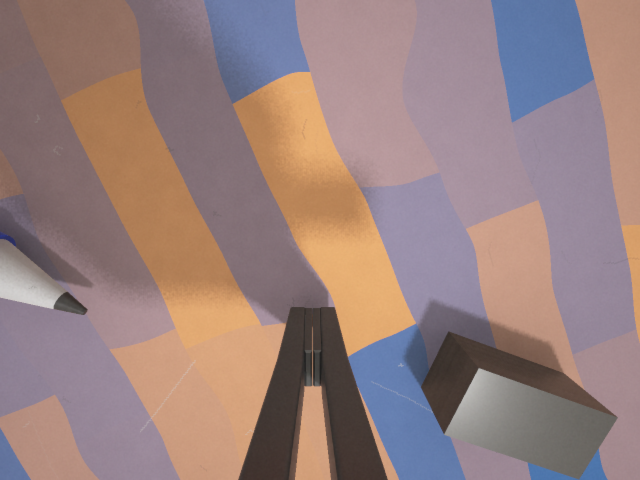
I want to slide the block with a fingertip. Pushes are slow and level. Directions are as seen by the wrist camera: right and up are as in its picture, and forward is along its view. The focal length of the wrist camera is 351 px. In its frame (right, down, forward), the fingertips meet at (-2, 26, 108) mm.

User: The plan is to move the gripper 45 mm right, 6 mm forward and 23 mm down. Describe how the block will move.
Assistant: It slides, and turns counterclockwise by about 20° (seen from above).

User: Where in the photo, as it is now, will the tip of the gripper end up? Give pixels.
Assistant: (450, 390)

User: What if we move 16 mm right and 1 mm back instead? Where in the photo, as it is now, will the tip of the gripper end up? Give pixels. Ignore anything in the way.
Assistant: (363, 324)

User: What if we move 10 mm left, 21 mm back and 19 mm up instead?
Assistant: (269, 268)
